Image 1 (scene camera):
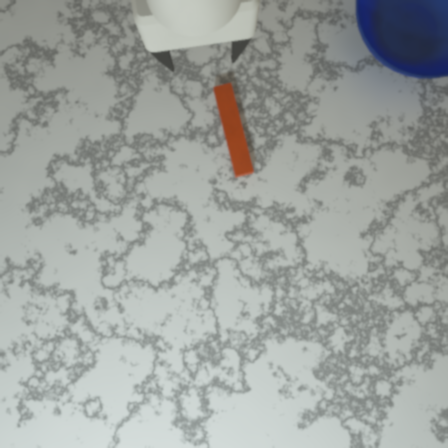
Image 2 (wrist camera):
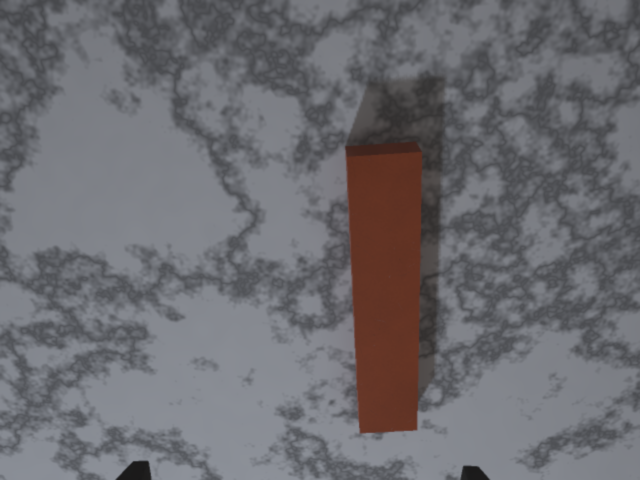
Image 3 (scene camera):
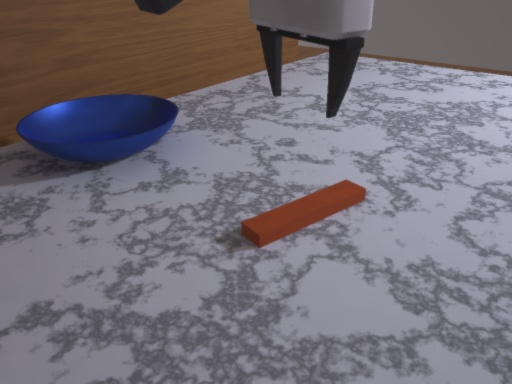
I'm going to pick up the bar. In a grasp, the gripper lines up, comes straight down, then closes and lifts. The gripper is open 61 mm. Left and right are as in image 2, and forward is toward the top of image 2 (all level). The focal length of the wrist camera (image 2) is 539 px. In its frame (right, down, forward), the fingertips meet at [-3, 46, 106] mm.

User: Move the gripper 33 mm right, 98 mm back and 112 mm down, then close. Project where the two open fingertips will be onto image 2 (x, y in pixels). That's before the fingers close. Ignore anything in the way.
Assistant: [319, 420] and [450, 422]

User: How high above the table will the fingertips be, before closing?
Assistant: 7 mm

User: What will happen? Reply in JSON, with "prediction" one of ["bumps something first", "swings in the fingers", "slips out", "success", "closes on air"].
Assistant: {"prediction": "success"}

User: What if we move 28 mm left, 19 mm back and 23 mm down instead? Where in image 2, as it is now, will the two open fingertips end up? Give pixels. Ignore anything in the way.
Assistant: [73, 447] and [319, 451]

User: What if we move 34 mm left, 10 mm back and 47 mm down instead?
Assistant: [80, 358] and [297, 362]

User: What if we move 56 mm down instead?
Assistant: [204, 310] and [414, 314]
